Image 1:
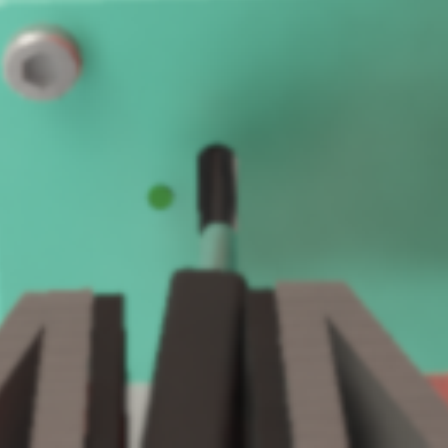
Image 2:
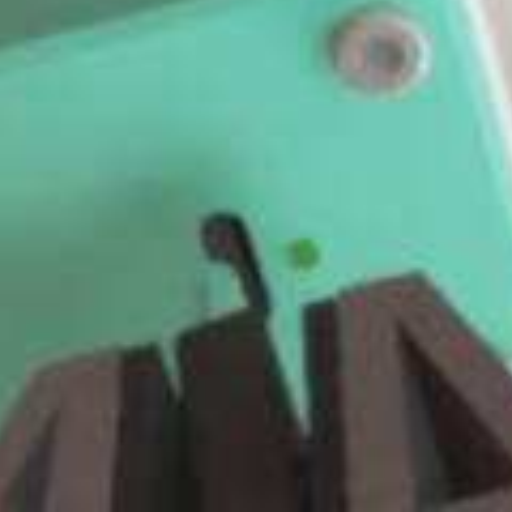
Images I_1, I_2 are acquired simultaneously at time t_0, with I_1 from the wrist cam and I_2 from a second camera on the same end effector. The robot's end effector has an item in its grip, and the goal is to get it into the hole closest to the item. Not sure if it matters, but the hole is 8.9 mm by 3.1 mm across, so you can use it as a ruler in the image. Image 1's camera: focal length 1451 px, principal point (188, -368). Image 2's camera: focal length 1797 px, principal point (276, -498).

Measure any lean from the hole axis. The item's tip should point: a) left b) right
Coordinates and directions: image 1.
a
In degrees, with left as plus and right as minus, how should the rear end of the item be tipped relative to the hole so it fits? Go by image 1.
-8°
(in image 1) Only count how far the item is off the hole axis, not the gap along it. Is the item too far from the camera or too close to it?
Too far from the camera, by 1.7 mm.
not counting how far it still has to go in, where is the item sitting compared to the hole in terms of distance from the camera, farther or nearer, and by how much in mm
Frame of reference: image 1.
farther, 1.7 mm
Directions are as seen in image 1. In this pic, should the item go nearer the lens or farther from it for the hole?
Nearer
